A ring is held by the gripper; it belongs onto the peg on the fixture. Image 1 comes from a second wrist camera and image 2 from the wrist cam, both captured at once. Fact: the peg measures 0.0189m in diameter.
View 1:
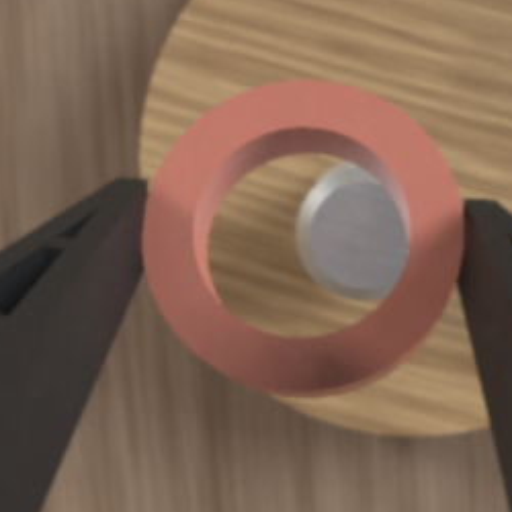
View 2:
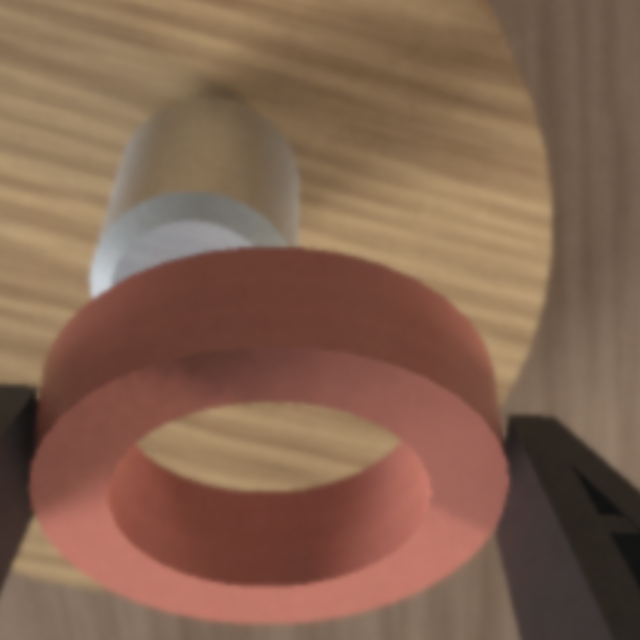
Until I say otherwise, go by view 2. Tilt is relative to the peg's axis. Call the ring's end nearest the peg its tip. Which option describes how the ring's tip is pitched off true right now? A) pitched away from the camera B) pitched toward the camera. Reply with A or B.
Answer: B

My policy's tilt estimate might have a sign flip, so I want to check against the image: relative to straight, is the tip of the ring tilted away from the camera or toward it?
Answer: The tip is tilted toward the camera.

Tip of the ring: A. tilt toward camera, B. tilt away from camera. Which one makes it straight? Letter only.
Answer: B

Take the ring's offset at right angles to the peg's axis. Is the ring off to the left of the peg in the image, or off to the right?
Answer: It's off to the right.

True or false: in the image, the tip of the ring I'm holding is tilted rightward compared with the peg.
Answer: False
